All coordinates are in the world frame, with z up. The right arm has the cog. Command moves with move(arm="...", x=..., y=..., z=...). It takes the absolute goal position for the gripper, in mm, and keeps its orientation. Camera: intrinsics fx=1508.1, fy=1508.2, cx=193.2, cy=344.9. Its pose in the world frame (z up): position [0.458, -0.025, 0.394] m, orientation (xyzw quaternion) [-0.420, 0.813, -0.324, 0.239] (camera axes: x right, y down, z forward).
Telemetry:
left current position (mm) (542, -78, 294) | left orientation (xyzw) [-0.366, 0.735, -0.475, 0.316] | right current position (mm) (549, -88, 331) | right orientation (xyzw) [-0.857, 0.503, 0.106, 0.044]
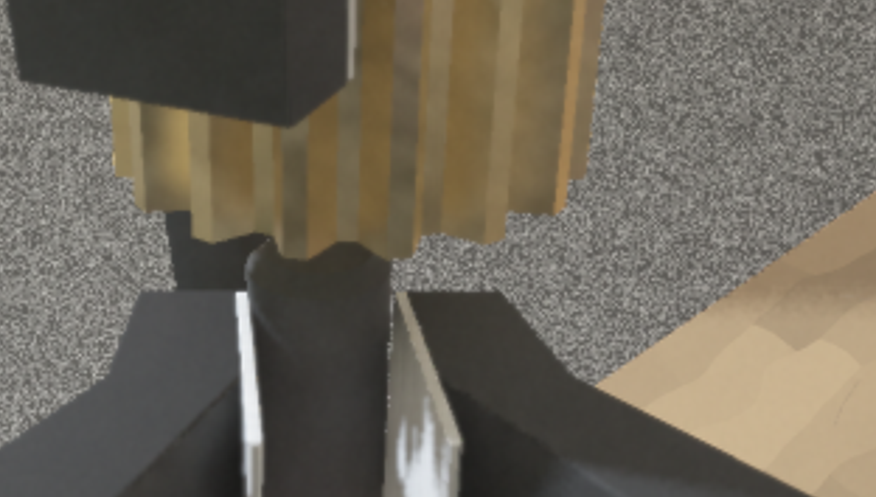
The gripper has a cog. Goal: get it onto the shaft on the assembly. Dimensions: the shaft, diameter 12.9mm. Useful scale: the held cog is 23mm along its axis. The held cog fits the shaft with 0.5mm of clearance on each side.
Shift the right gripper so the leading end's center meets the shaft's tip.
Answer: move(arm="right", x=548, y=-84, z=324)

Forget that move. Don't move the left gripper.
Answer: move(arm="left", x=542, y=-78, z=294)

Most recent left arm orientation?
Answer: [-0.366, 0.735, -0.475, 0.316]
